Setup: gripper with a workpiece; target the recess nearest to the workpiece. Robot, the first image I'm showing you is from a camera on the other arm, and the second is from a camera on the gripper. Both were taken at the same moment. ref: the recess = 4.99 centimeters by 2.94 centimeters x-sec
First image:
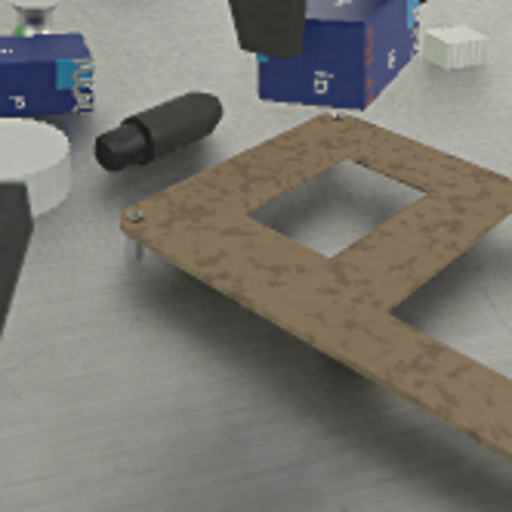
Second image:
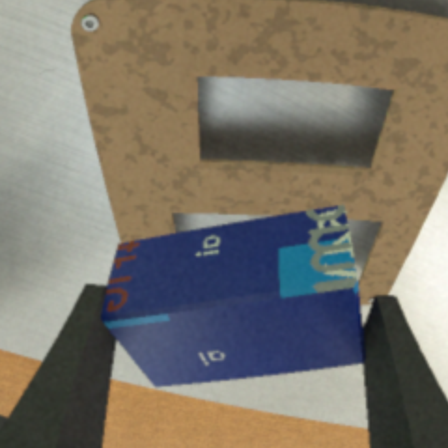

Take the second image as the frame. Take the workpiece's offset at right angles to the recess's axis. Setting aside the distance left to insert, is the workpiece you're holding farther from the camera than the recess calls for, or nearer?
Farther

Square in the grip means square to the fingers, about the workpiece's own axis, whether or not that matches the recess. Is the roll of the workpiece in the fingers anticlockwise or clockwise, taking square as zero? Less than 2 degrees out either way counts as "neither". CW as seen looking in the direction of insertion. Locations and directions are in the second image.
Anticlockwise

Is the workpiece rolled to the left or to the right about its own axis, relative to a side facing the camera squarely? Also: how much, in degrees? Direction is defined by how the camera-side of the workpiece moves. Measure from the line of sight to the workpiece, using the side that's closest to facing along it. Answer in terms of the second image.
Left, 16.0 degrees

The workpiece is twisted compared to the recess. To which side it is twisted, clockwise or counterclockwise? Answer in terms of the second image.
Counterclockwise

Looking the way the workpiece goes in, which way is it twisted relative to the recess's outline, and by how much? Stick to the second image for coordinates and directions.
Counterclockwise, 16.1°

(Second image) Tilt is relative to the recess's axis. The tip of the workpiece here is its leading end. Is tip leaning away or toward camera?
away

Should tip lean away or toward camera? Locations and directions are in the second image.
toward
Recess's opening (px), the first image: (339, 199)
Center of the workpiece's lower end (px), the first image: (343, 76)
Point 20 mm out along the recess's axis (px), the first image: (347, 135)
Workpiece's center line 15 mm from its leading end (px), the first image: (342, 18)
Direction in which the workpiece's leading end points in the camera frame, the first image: [0.06, 0.94, 0.33]
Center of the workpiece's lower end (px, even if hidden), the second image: (242, 265)
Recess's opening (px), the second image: (291, 128)
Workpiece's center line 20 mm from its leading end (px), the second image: (239, 342)
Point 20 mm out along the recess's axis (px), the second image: (295, 181)
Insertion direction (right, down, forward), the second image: [-0.02, -0.84, 0.54]
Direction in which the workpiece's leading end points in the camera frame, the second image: [-0.02, -0.75, 0.66]
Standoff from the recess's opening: 42.1 mm
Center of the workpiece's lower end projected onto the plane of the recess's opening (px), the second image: (246, 137)
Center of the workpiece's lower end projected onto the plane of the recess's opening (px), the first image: (326, 220)
